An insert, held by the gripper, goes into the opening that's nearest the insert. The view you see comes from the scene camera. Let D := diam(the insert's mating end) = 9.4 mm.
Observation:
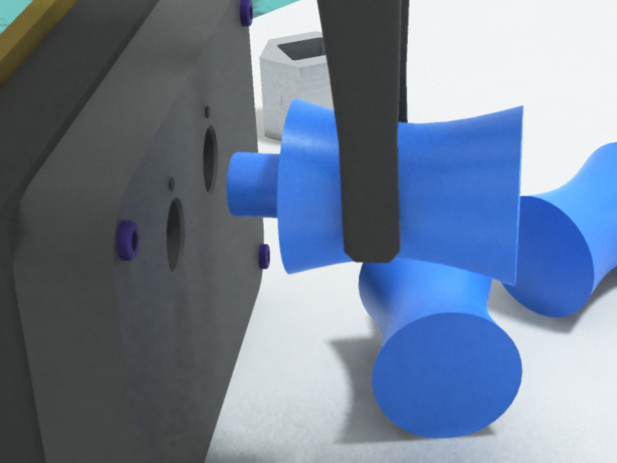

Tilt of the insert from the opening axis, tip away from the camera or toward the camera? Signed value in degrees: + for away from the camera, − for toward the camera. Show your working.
If it were straight, the insert would be seen about 79° from end-on
It's seen about 77° from end-on
Its back end leans 79 - 77 = 2° toward the camera, so its tip points away from the camera
Answer: 2

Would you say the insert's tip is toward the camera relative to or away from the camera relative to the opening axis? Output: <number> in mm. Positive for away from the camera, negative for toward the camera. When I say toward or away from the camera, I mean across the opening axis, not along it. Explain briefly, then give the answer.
Tip at (233, 184), opening at (175, 236)
Gap along the axis ≈ 9.7 mm
Pushed straight in, it lands at (169, 183)
Its miss has a component of 7.6 px toward the camera
Scale that way ≈ 1.6 px/mm
Offset = 7.6 / 1.6 = 4.7 mm
Answer: -4.7

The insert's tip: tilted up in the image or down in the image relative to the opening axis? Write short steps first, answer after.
Tip at (233, 184)
30 mm back along its center line: (439, 192)
If it were straight, that would be at (440, 186)
The difference has a component of 5.9 px down in the image
At about 7.02 px/mm, that's 5.9 / 7.02 = 0.8 mm
Its back end leans asin(0.8 / 30) = 2° that way, so its tip points up in the image
Answer: up

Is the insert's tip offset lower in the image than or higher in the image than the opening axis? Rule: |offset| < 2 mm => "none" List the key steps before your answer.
Tip at (233, 184), opening at (175, 236)
Gap along the axis ≈ 9.7 mm
Pushed straight in, it lands at (169, 183)
Its miss has a component of 52.7 px up in the image
Scale that way ≈ 6.73 px/mm
Offset = 52.7 / 6.73 = 7.8 mm
Answer: higher
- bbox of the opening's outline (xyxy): [167, 200, 184, 271]
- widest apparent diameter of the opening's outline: 71 px
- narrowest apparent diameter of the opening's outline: 17 px
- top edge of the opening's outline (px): (176, 200)
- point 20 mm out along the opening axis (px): (307, 238)
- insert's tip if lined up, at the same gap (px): (239, 237)
